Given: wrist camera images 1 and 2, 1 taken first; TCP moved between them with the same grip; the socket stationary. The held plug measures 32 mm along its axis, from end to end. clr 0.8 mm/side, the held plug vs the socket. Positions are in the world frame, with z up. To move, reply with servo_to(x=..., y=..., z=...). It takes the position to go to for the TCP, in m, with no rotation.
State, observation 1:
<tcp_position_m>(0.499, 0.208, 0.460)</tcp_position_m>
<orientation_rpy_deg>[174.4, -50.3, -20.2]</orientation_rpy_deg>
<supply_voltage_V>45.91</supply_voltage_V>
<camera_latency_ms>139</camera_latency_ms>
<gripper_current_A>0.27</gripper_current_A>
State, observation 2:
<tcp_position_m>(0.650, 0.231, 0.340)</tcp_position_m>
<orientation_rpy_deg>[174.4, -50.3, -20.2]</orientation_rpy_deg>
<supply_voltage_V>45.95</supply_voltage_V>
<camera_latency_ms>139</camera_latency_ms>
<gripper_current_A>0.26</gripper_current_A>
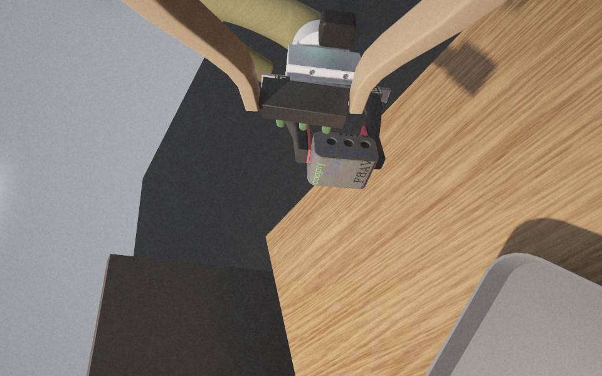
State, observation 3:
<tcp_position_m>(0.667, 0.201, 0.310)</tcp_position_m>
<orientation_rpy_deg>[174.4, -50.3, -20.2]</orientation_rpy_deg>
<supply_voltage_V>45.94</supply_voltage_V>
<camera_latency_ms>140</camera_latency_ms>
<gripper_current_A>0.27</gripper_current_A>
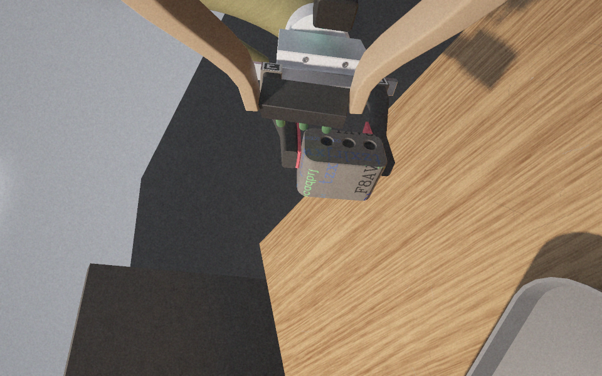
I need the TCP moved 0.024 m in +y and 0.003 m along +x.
servo_to(x=0.670, y=0.225, z=0.310)
